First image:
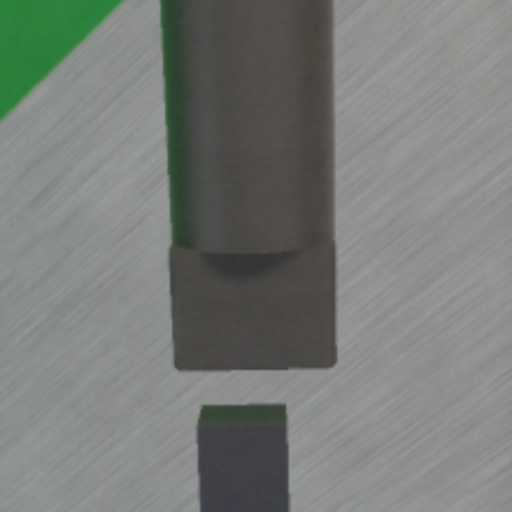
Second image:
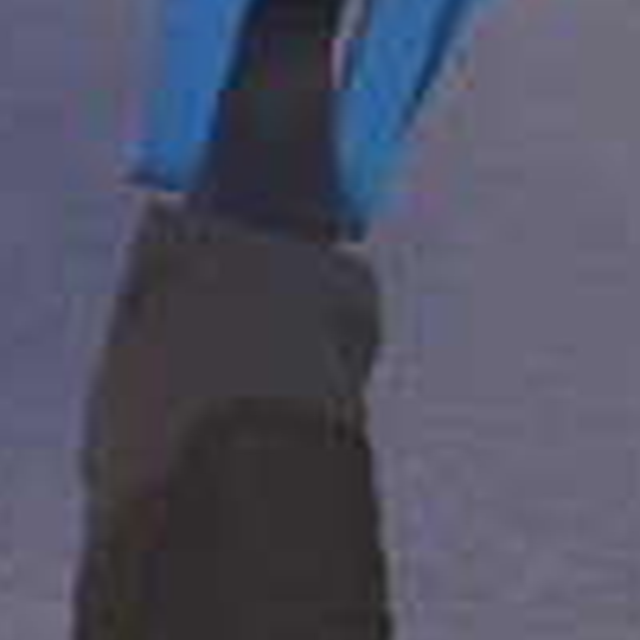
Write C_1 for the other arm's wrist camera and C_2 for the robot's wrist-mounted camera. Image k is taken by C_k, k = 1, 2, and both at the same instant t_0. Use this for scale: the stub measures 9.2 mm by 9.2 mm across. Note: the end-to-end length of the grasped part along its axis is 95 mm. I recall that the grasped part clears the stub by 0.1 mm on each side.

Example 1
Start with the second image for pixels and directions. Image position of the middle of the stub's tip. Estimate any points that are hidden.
(255, 297)

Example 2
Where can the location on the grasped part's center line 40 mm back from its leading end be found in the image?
(228, 579)

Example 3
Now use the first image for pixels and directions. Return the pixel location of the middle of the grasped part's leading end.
(256, 349)

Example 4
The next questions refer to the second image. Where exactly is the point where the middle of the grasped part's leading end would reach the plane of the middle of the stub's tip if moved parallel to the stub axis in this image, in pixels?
(231, 297)

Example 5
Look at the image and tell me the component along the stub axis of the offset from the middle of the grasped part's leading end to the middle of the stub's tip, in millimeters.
6.9 mm

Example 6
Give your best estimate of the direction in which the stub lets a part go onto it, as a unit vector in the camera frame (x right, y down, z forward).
[0.07, -0.40, 0.92]

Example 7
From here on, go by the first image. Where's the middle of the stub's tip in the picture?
(242, 414)

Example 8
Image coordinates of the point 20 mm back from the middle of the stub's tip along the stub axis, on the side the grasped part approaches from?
(236, 223)

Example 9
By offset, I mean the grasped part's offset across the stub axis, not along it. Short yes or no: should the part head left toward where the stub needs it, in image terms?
Yes

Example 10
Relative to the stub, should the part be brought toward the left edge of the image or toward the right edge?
It should be brought toward the left edge.

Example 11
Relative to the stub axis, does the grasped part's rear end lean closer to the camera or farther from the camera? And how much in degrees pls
Closer, 4°

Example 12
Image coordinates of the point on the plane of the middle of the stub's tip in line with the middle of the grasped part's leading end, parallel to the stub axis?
(258, 413)

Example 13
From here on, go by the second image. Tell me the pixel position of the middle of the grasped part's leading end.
(229, 338)

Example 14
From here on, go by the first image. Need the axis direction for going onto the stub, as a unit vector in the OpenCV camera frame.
[0.03, 0.98, 0.21]

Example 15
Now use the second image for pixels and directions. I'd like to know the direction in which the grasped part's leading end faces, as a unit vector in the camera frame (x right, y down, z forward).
[0.05, -0.33, 0.94]

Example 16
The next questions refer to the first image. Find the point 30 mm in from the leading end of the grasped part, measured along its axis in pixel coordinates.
(248, 50)

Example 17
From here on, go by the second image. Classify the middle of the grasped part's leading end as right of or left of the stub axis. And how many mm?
Left, 1.7 mm

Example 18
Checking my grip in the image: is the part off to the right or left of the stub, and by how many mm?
Left, 1.7 mm
